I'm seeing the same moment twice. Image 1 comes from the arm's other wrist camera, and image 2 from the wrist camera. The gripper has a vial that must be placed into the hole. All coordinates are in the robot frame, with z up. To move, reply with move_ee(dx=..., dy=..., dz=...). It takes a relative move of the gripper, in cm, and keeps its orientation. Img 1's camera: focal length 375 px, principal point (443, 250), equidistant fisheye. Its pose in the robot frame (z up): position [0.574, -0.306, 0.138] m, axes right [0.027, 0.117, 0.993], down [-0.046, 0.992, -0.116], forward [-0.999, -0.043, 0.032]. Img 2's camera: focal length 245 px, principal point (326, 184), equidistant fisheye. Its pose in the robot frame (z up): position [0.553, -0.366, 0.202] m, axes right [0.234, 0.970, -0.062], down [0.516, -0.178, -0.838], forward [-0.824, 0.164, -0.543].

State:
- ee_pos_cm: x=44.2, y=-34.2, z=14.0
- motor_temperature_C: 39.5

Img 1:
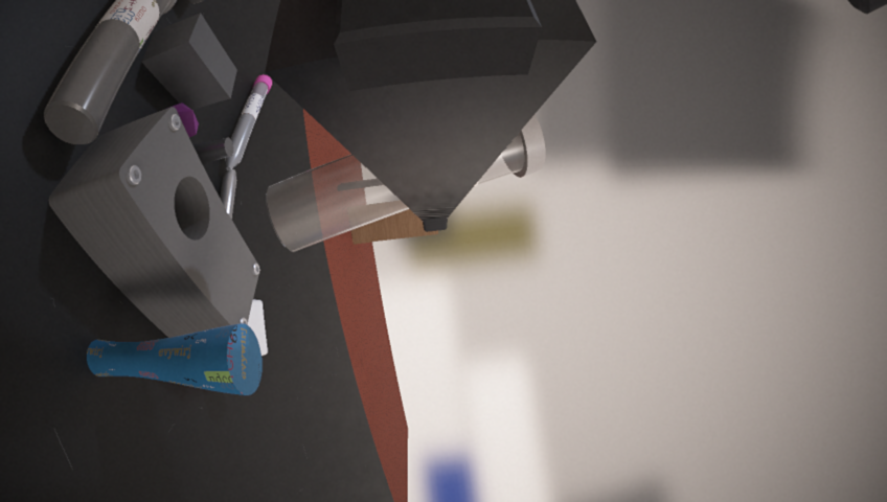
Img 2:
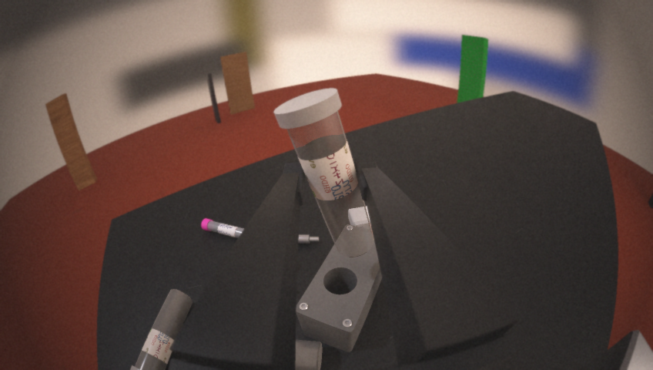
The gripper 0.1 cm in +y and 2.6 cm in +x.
move_ee(dx=2.6, dy=0.1, dz=0.0)

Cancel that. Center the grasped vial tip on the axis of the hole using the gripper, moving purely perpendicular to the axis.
move_ee(dx=-0.1, dy=-1.1, dz=0.0)
